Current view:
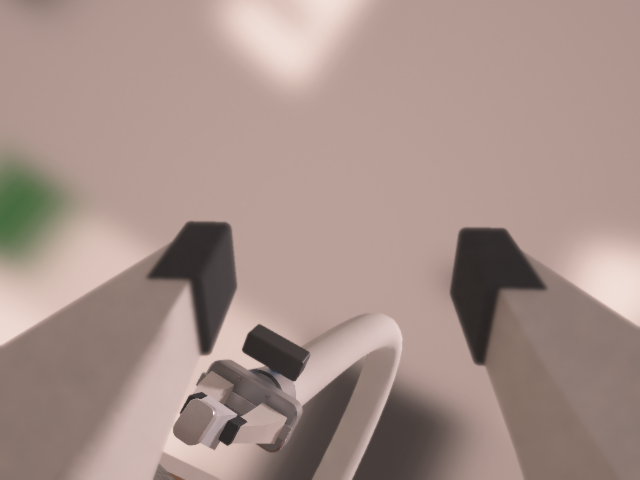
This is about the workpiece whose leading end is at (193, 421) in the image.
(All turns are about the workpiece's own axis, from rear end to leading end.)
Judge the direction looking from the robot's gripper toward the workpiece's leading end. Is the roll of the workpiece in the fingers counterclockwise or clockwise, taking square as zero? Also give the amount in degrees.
Counterclockwise, 1°
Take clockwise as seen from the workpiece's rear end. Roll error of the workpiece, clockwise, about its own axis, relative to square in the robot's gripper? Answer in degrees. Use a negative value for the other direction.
-1
